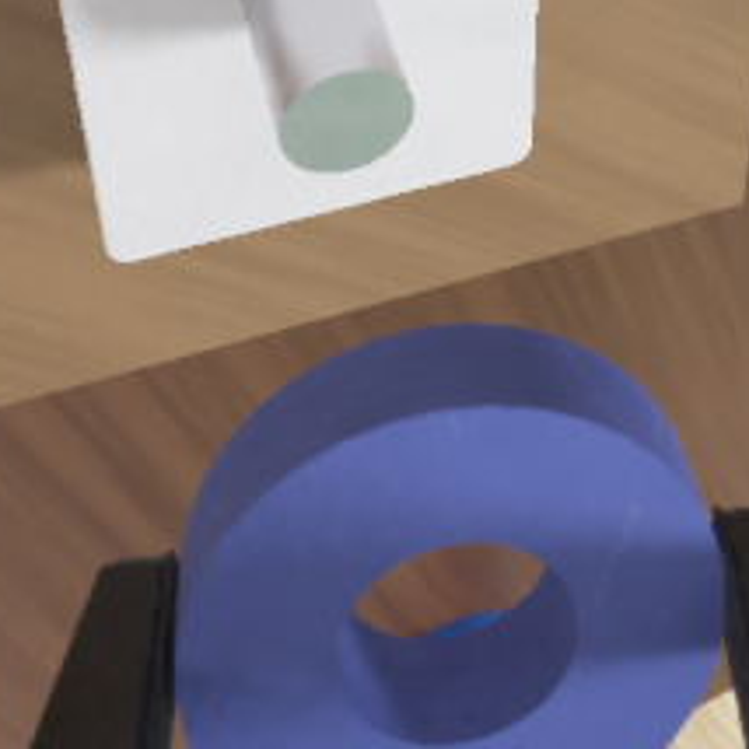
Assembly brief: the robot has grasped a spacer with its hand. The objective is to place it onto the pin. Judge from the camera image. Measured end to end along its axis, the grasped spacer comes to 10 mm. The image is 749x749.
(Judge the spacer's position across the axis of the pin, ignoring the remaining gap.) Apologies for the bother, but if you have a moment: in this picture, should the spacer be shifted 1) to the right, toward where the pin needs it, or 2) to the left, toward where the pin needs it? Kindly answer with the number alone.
1
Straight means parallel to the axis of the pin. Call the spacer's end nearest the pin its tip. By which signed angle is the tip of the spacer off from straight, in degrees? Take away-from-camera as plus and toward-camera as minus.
+18°
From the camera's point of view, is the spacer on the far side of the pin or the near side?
The near side
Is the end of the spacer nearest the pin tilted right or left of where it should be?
right
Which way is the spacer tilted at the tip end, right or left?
Right
